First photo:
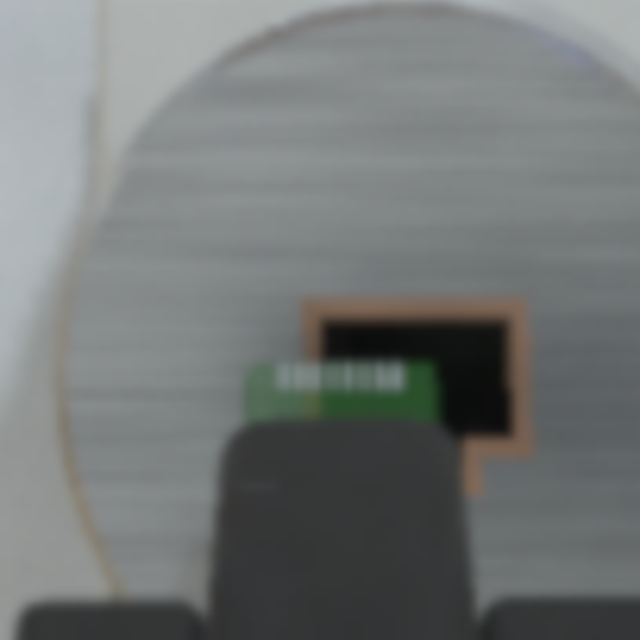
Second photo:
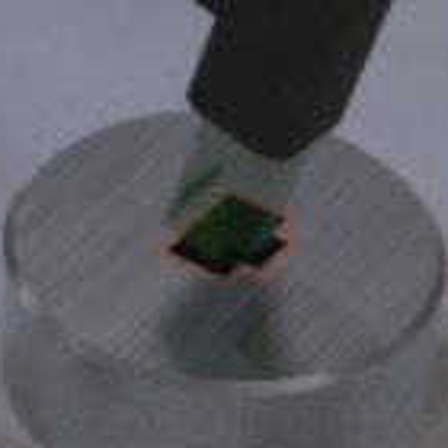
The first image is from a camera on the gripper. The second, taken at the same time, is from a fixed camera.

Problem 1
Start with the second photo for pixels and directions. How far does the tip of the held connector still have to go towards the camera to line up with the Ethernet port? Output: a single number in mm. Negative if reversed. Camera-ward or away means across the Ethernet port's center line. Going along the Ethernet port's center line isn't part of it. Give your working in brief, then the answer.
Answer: Tip at (217, 219), Ethernet port at (226, 235)
Gap along the axis ≈ 5.5 mm
Pushed straight in, it lands at (214, 260)
Its miss has a component of 26.1 px closer to the camera
Scale that way ≈ 6.06 px/mm
Offset = 26.1 / 6.06 = 4.3 mm
=> -4.3

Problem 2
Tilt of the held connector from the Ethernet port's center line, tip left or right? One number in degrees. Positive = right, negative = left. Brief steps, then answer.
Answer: Tip at (217, 219)
20 mm back along its center line: (277, 72)
If it were straight, that would be at (230, 62)
The difference has a component of 48.2 px right
At about 10.07 px/mm, that's 48.2 / 10.07 = 4.8 mm
Its tail end leans asin(4.8 / 20) = 14° that way, so its tip points left
=> -14

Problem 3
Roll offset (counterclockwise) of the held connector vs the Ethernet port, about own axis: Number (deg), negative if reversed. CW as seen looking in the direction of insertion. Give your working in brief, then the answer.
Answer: Across its tip, its midline runs from (184, 195) to (251, 243)
Matched to the Ethernet port, that would run from (183, 196) to (251, 242)
So it's rolled about 2° clockwise
=> -2
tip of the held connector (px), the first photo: (340, 414)
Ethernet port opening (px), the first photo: (416, 377)
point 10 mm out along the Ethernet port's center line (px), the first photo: (401, 410)
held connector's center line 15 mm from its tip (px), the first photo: (341, 527)
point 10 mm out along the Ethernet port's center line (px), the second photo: (233, 160)
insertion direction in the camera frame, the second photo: [-0.04, 0.81, 0.58]
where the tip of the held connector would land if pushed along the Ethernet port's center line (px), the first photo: (350, 396)

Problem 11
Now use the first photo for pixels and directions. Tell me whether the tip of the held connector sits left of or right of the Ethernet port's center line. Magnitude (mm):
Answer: 4.3 mm left

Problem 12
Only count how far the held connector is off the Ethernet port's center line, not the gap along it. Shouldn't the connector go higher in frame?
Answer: Yes

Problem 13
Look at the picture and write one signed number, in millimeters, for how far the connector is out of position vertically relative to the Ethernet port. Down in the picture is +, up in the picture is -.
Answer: +1.2 mm
